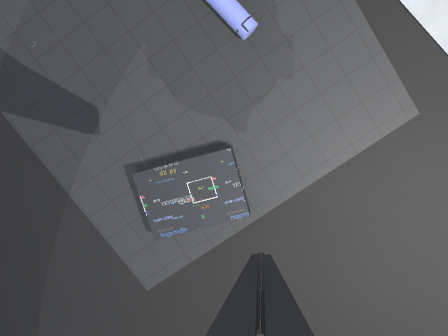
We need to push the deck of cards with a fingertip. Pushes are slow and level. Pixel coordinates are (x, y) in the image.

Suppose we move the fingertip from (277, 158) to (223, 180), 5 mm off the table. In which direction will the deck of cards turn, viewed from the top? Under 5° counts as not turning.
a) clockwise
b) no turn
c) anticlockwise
b

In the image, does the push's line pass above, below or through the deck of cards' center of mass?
Through it

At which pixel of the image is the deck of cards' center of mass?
(193, 193)

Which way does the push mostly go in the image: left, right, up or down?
left
